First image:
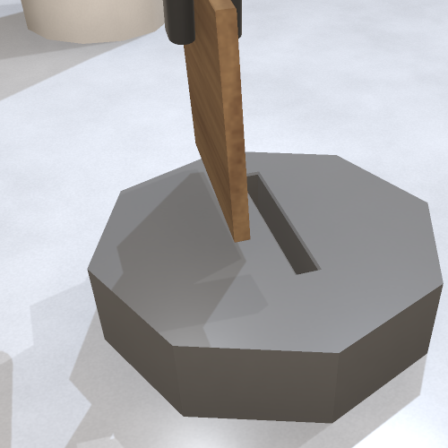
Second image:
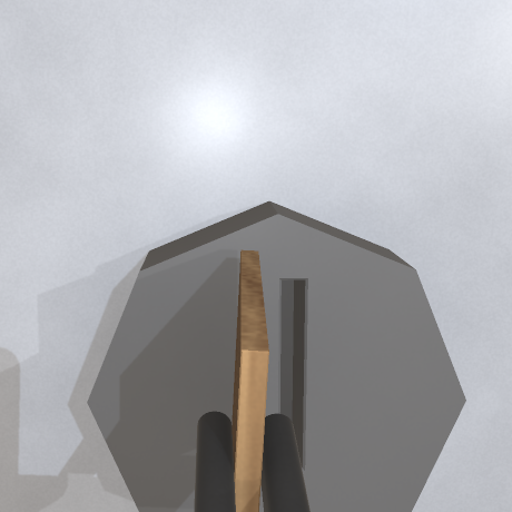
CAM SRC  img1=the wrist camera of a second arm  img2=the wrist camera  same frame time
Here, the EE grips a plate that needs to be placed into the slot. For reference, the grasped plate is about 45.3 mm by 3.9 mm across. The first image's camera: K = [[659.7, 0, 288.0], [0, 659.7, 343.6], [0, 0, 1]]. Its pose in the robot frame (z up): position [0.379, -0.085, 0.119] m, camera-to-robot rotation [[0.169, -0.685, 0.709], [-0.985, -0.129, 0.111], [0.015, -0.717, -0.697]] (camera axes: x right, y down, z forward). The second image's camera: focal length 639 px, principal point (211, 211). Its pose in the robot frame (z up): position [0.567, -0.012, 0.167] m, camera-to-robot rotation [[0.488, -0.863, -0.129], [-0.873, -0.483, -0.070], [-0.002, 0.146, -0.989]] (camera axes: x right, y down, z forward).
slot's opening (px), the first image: (275, 218)
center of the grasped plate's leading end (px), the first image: (220, 188)
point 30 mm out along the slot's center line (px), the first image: (275, 106)
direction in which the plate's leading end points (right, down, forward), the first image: [0.00, 0.67, 0.75]
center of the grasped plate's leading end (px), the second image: (244, 346)
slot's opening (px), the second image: (292, 377)
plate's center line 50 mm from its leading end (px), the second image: (246, 484)
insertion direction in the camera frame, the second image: [0.00, -0.15, 0.99]
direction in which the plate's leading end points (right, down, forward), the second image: [0.04, -0.20, 0.98]
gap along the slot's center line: 5.6 mm
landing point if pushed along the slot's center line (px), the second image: (243, 338)
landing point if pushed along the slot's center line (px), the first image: (222, 206)

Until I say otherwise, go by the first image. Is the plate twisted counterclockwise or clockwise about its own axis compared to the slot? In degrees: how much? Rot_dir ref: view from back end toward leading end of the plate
clockwise, 3°

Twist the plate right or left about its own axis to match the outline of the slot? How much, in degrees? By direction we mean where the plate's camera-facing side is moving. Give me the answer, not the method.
right, 3°

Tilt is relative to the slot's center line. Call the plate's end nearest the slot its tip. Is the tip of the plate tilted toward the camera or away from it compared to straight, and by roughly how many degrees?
Away from the camera, 4°

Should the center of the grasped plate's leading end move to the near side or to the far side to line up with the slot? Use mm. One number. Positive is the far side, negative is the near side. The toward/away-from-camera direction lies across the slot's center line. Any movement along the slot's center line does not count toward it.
-6.0

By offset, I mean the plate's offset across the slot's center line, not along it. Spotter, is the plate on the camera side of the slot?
No

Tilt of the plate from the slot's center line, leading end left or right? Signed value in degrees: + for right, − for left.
+1

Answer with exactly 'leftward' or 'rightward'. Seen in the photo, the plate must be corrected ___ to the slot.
rightward

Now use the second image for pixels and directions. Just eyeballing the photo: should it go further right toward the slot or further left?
It should go further right.
